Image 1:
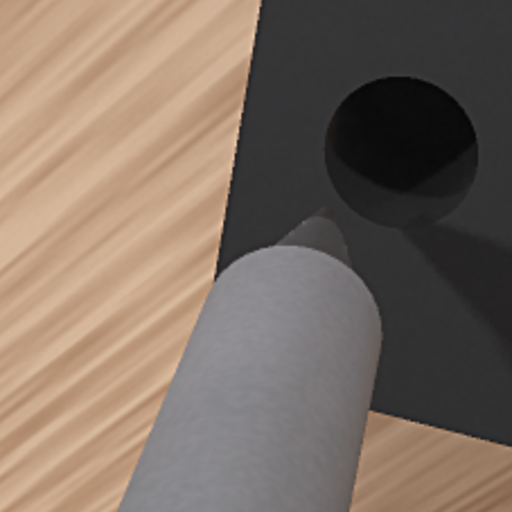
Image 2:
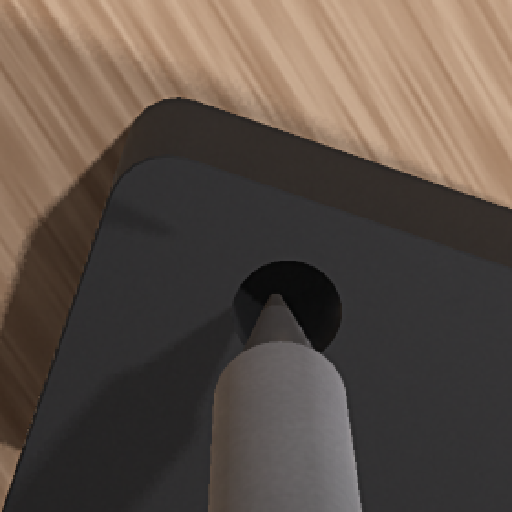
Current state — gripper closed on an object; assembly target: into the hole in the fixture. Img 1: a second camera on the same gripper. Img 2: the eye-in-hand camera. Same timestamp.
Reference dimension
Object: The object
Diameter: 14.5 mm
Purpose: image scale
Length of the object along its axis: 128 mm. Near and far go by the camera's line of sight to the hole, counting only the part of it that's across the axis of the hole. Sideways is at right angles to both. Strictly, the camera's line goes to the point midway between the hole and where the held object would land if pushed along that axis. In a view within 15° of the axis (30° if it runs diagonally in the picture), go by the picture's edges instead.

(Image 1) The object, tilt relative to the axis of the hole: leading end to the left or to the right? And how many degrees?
left, 4 degrees
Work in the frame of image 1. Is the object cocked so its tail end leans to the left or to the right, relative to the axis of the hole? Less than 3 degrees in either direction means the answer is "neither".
right
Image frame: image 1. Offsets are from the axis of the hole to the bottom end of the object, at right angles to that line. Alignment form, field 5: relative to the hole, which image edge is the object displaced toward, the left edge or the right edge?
Left edge
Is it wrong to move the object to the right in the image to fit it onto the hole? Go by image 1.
No
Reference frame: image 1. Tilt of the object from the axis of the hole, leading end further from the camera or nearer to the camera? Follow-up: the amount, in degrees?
further, 2 degrees
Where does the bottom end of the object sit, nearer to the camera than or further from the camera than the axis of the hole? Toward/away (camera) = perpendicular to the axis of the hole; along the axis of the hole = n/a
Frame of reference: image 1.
further
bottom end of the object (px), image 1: (326, 213)
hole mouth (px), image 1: (400, 154)
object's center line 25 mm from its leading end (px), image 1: (294, 322)
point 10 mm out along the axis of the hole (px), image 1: (384, 189)
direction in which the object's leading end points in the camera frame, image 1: [0.12, -0.53, 0.84]
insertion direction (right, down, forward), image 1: [0.20, -0.53, 0.83]
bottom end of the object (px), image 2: (275, 298)
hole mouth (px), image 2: (287, 312)
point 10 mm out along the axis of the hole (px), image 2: (289, 341)
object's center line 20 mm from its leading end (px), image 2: (278, 372)
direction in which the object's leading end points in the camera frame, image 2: [-0.01, -0.33, 0.95]
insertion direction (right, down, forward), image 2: [-0.02, -0.25, 0.97]
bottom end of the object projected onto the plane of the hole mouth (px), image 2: (273, 272)
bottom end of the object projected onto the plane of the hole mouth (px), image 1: (345, 178)
